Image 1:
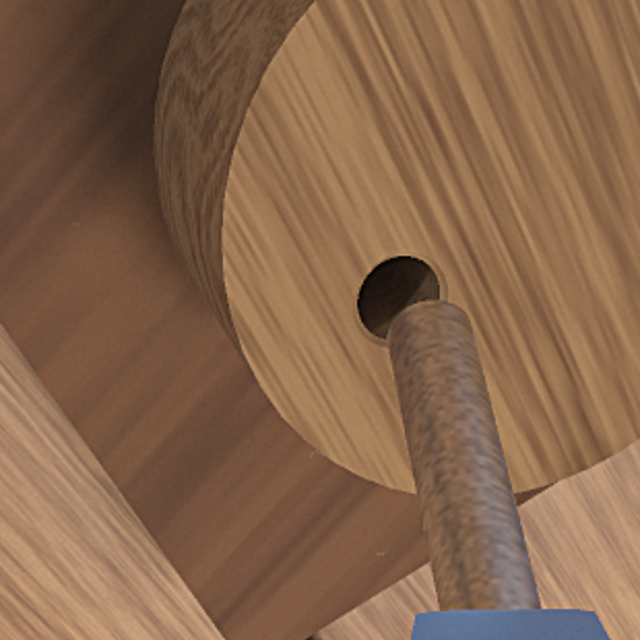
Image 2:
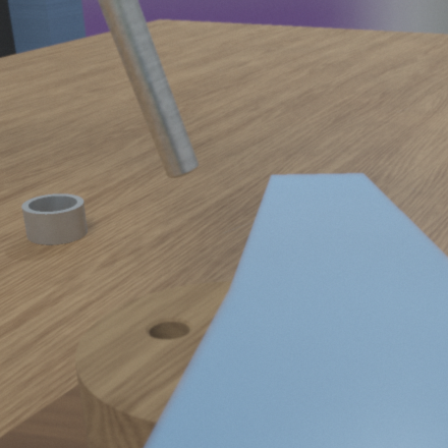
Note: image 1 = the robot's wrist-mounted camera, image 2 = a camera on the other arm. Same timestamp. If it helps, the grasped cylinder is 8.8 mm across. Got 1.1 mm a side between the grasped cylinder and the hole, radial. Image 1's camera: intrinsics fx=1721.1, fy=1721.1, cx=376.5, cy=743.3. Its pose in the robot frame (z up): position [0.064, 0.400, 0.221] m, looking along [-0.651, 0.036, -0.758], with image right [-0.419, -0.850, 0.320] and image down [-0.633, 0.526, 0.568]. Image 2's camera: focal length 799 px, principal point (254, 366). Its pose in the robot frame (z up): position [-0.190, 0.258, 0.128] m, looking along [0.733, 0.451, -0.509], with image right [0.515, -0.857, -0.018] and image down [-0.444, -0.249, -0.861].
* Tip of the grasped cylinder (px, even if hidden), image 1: (429, 332)
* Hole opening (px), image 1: (401, 301)
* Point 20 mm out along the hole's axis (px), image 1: (458, 365)
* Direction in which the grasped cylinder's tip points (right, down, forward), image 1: [-0.12, -0.77, 0.63]
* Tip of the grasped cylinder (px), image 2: (183, 172)
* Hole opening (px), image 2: (169, 328)
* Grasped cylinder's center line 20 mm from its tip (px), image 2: (154, 96)
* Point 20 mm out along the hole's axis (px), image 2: (163, 258)
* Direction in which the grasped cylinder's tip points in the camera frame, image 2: [0.32, 0.83, 0.45]
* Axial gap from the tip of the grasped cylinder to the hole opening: 3.74 cm
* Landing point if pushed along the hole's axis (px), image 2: (192, 302)
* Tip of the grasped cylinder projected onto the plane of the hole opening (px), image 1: (320, 209)

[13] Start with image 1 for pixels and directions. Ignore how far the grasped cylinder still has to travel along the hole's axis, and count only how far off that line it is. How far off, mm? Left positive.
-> 10.2 mm

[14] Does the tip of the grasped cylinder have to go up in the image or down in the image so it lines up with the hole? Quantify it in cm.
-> Down, 1.26 cm

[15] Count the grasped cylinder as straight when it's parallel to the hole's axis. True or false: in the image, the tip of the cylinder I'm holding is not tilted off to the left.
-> True

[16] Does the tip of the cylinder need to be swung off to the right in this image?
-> No.

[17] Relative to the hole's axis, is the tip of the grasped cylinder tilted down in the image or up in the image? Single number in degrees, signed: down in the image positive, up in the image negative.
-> -13.6

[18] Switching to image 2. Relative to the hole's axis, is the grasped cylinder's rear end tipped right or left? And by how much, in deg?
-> Left, 17.4°
